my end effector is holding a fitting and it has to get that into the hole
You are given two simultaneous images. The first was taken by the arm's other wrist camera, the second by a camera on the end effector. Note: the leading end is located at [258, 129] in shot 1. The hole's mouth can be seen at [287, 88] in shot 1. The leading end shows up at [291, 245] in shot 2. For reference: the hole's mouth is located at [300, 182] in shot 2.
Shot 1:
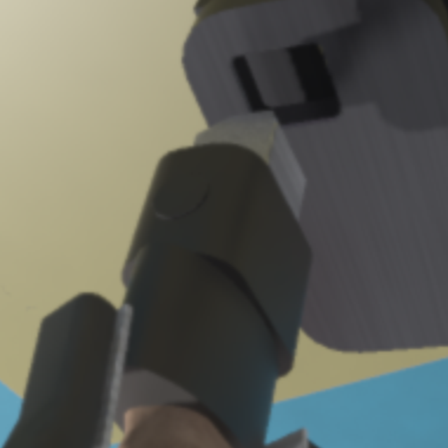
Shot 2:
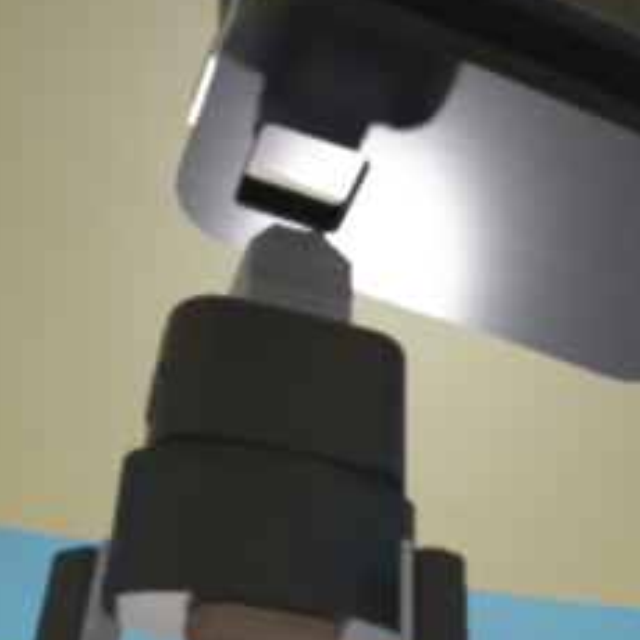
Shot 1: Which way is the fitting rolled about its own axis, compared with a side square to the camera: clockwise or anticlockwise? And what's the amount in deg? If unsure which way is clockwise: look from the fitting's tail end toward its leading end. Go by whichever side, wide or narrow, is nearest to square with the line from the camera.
Anticlockwise, 31.2°

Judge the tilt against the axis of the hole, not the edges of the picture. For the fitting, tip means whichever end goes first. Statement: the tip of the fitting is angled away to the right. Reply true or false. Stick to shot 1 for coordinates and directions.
false

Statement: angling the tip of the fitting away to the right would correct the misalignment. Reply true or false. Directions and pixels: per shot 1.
true

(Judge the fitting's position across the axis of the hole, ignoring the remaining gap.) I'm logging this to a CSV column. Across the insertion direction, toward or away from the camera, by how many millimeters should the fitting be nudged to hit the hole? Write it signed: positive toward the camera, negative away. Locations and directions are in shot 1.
3.4

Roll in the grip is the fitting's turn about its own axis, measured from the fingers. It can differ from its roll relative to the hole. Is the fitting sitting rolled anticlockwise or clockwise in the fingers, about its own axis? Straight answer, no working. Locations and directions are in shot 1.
Clockwise

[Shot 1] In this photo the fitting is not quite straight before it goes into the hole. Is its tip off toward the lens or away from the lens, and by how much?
Toward the lens, 6.0°

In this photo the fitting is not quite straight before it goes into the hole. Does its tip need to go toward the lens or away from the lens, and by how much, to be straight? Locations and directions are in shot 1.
Away from the lens, 6.0°

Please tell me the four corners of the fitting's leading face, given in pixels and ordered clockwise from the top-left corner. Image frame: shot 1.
[229, 116], [271, 109], [287, 142], [246, 148]

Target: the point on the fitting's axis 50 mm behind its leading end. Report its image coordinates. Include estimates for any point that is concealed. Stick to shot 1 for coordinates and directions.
[200, 363]

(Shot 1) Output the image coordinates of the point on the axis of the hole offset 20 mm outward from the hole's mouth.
[267, 155]

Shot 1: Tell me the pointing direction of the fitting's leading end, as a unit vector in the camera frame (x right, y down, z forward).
[0.13, -0.82, 0.55]

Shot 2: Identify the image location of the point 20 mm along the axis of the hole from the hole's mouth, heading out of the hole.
[279, 272]

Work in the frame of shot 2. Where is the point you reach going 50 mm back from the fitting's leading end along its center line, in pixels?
[268, 537]

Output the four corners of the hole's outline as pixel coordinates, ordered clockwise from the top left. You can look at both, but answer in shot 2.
[264, 124], [371, 161], [334, 235], [234, 202]

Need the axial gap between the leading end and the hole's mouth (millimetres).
9.7 mm

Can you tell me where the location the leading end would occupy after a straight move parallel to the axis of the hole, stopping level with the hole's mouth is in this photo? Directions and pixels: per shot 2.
[301, 203]

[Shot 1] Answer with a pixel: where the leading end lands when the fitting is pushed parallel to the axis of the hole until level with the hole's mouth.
[268, 98]

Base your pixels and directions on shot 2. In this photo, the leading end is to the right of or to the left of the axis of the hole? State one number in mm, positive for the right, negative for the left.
0.9

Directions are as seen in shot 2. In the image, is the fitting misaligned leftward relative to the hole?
No

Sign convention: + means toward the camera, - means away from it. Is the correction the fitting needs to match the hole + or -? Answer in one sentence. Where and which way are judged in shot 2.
The correction is +.

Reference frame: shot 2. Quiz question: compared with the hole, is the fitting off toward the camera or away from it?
Away from it
